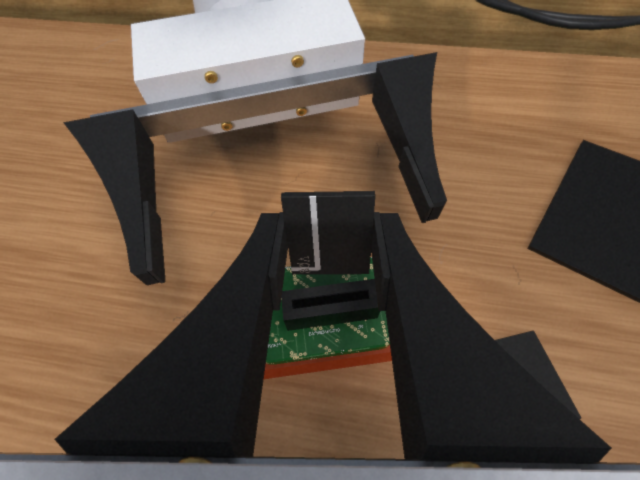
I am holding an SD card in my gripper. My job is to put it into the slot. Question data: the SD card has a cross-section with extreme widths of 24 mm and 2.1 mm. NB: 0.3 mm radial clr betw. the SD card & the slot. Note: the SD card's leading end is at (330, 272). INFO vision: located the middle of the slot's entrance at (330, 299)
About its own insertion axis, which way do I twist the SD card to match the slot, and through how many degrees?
Counterclockwise, through 8 degrees.
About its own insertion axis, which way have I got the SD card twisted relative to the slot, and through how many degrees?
Clockwise, through 8 degrees.
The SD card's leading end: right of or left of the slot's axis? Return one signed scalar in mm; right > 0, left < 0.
-0.2
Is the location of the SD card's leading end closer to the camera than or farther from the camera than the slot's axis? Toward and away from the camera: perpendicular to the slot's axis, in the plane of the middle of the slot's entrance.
farther
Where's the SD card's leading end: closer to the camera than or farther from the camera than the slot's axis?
farther
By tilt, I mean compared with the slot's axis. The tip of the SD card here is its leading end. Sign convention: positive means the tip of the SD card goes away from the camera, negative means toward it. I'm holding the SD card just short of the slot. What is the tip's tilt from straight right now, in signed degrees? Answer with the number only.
-17
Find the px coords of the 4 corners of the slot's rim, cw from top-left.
(292, 300), (367, 289), (369, 297), (293, 308)
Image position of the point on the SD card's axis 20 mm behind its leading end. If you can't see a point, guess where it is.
(329, 227)
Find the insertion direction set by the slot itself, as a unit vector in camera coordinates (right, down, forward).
[0.02, 0.44, 0.90]
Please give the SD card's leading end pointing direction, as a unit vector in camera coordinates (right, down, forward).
[0.04, 0.68, 0.73]
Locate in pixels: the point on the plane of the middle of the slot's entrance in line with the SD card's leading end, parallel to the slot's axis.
(330, 280)
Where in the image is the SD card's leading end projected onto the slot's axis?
(330, 291)
